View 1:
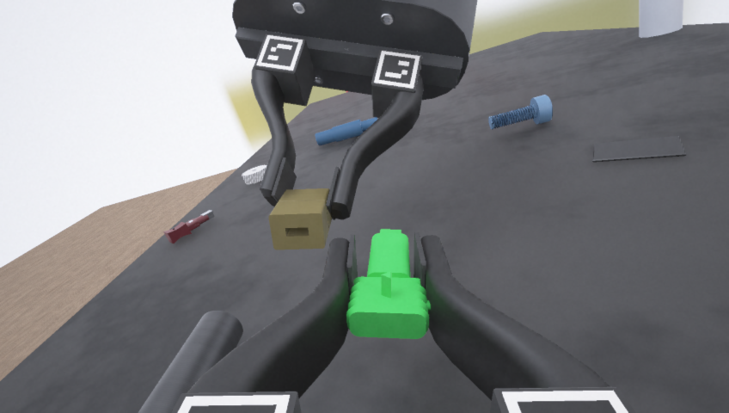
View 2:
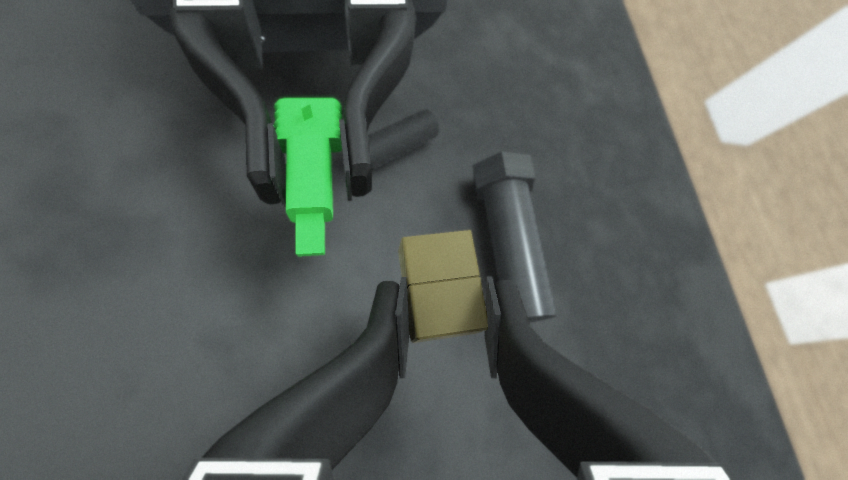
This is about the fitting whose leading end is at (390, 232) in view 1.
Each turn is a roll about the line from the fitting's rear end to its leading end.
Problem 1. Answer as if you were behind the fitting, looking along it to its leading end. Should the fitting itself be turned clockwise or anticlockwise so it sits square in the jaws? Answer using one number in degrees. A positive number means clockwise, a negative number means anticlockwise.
-1
